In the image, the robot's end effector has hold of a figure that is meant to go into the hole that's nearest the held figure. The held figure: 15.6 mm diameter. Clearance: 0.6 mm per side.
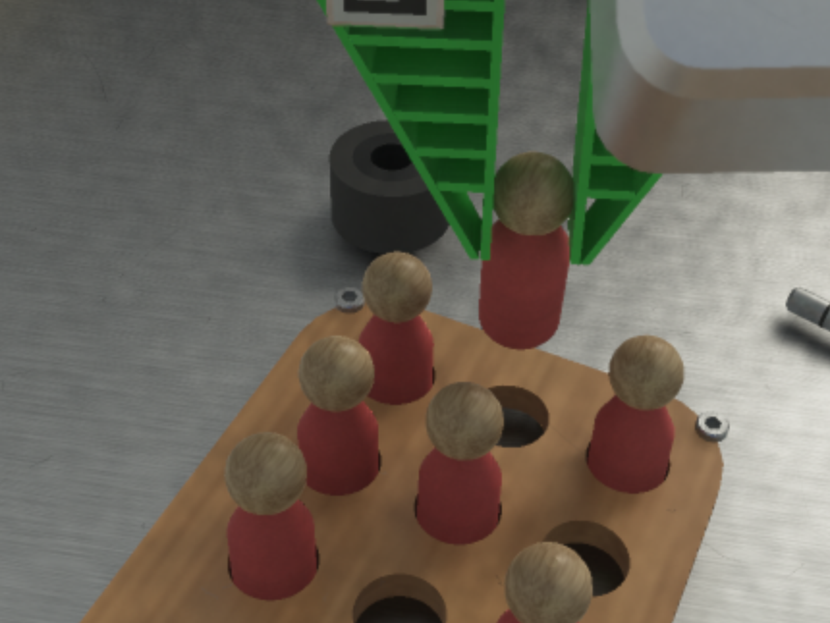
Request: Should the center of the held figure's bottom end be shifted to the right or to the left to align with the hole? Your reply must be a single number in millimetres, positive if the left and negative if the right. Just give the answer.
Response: 0
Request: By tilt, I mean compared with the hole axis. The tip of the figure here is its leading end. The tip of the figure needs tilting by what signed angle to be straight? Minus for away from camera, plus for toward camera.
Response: +14°
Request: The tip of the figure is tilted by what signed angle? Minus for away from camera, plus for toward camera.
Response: -14°
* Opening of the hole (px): (508, 415)
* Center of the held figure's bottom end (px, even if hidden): (519, 315)
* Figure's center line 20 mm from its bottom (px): (525, 256)
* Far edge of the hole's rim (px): (511, 385)
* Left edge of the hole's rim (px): (467, 411)
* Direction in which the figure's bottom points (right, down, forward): [0.00, 0.57, 0.82]
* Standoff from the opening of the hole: 29 mm
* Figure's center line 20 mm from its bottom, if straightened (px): (527, 236)
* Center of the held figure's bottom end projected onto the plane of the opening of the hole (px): (508, 415)
